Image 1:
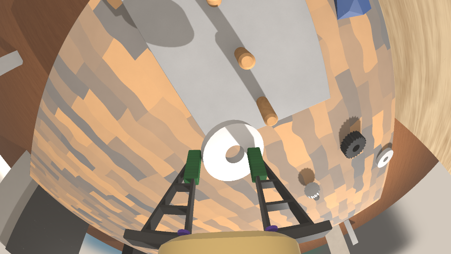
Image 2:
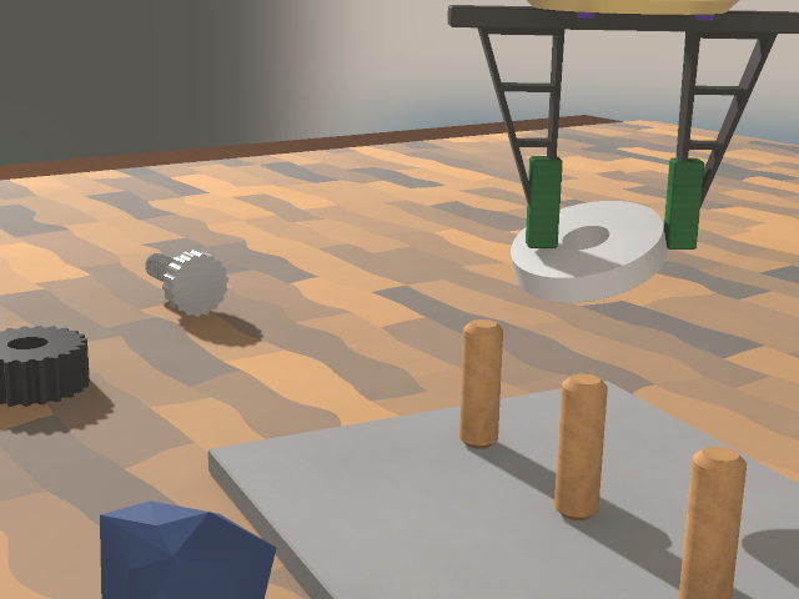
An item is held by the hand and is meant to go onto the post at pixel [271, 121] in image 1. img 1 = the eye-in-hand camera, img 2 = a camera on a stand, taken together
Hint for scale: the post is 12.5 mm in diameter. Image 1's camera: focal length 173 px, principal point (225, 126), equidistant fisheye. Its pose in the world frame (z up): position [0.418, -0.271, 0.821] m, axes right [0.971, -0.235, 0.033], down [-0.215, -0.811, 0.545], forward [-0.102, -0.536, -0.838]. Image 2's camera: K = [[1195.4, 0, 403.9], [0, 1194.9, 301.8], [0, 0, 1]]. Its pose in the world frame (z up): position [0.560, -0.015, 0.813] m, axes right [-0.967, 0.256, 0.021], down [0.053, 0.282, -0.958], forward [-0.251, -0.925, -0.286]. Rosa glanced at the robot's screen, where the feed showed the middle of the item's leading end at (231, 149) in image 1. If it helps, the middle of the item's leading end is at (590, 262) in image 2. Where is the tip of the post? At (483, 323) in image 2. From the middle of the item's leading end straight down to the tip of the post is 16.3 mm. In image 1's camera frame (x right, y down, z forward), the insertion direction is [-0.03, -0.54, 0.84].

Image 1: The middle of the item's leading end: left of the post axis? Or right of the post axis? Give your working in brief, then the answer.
Leading end at (231, 149), post at (271, 121)
Gap along the axis ≈ 16.3 mm
Pushed straight on, it lands at (229, 137)
Its miss has a component of 44.8 px left
Scale that way ≈ 1.17 px/mm
Offset = 44.8 / 1.17 = 38.3 mm
So: Left
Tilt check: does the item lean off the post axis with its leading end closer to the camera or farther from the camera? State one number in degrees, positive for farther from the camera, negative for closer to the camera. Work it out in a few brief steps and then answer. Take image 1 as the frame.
Leading end at (231, 149)
10 mm back along its center line: (235, 154)
If it were straight, that would be at (231, 157)
The difference has a component of 1.2 px closer to the camera
At about 0.99 px/mm, that's 1.2 / 0.99 = 1.2 mm
Its back end leans asin(1.2 / 10) = 7° that way, so its leading end points farther from the camera
So: +7
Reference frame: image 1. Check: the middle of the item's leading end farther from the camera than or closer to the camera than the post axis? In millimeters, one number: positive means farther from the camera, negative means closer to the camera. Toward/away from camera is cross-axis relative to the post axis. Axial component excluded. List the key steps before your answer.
Image 1: leading end at (231, 149), post at (271, 121)
Image 2: leading end at (590, 262), post at (483, 323)
Let g be the gap along the axis, d the offset away from image 1's camera, and s the offset to the right in image 1
s ≈ -38.4 mm
In image 1 it looks 5.8 mm out along the axis: 0.58 g + 0.8 d + 0.18 s = 5.8
In image 2 it looks 21.3 mm out along the axis: 0.95 g + 0.28 d - 0.12 s = 21.3
Solving: g = 16.4 mm, d = 4.0 mm
So: +4.0
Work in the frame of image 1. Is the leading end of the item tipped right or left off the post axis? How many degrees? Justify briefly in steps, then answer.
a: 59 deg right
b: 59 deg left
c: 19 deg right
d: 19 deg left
Leading end at (231, 149)
10 mm back along its center line: (235, 154)
If it were straight, that would be at (231, 157)
The difference has a component of 4.3 px right
At about 1.32 px/mm, that's 4.3 / 1.32 = 3.3 mm
Its back end leans asin(3.3 / 10) = 19° that way, so its leading end points left
So: d
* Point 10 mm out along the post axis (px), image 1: (274, 127)
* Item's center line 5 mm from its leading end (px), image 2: (588, 248)
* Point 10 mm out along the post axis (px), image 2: (484, 292)
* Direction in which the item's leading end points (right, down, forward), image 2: [0.25, 0.84, 0.48]
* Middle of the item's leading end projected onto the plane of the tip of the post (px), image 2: (587, 310)
